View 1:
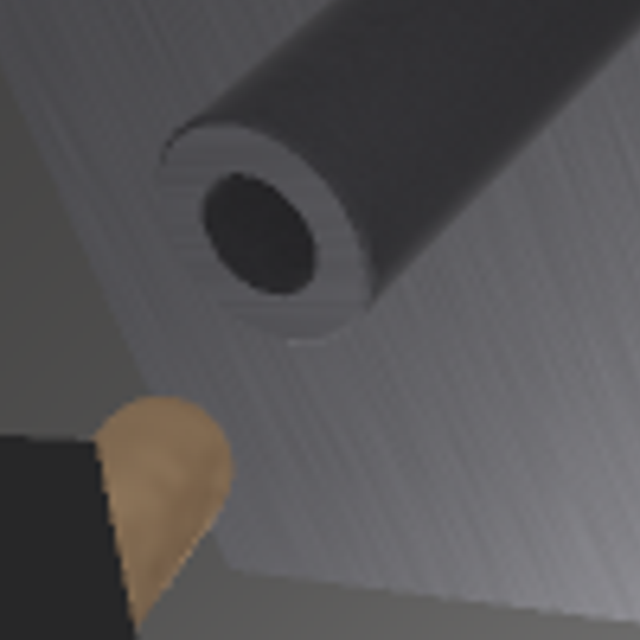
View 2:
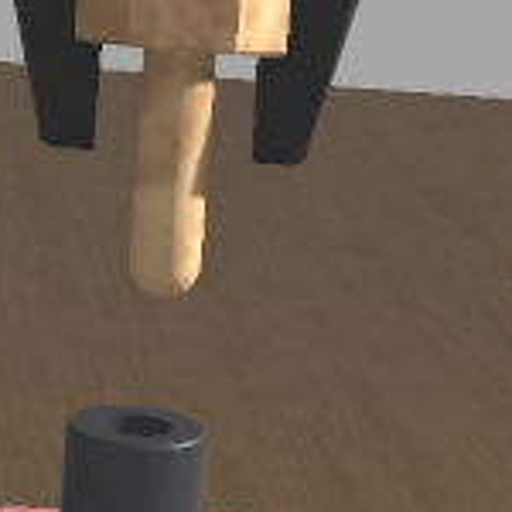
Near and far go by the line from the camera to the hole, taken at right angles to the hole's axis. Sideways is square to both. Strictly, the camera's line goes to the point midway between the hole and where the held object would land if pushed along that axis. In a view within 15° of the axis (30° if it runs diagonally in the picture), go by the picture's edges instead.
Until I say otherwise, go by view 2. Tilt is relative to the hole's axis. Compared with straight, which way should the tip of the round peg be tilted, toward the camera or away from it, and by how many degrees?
Away from the camera, 8°
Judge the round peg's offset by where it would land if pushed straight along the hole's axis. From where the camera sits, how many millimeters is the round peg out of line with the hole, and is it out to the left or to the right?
1.6 mm, to the right
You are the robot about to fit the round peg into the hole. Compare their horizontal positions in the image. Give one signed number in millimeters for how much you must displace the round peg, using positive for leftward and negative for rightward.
+1.6 mm
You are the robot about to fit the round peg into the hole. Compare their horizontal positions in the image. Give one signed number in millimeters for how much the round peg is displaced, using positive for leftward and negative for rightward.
-1.6 mm
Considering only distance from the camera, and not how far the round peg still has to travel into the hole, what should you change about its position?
Move it closer to the camera
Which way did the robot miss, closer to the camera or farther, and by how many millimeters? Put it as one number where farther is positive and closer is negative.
+4.8 mm
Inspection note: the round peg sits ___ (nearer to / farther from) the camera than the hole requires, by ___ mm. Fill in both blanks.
Farther from, 4.8 mm
